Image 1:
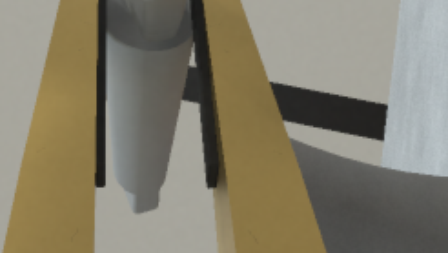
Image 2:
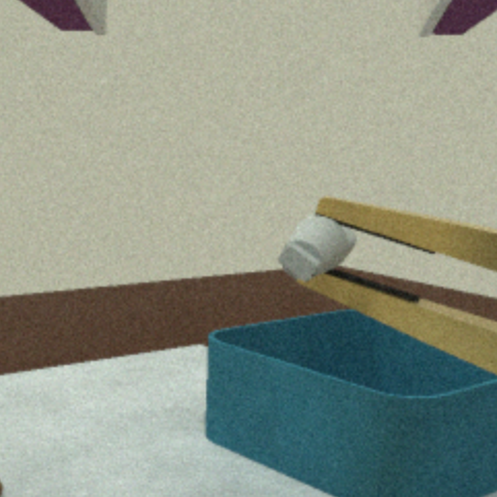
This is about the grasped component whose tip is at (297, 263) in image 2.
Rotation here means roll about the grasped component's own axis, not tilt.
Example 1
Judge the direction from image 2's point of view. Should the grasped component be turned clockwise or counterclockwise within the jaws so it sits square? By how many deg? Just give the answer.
18 degrees counterclockwise

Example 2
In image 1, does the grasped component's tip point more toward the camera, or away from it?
away
